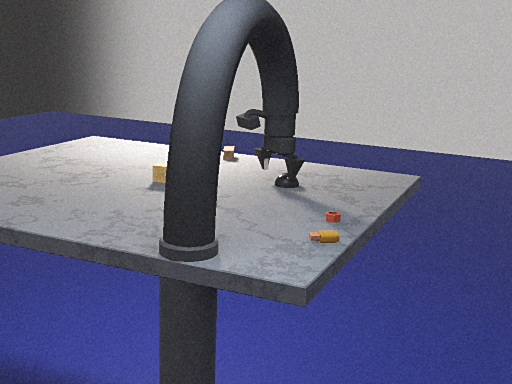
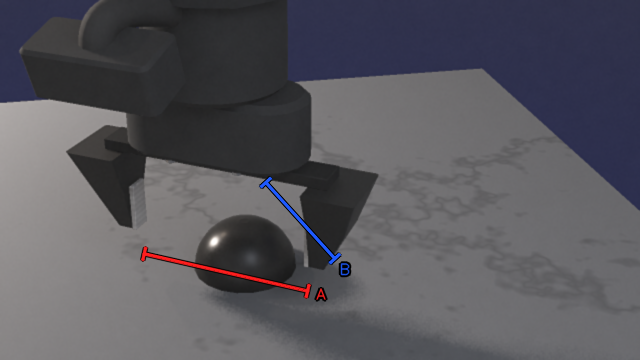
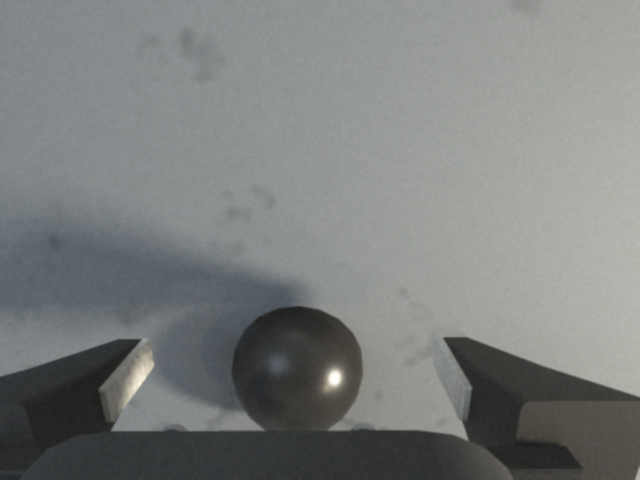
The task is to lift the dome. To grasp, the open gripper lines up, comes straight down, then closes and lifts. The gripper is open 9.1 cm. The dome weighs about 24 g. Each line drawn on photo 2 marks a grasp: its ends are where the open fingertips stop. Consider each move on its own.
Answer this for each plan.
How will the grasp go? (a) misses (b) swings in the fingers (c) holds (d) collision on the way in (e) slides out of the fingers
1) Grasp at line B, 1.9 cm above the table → a
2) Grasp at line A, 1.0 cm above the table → e
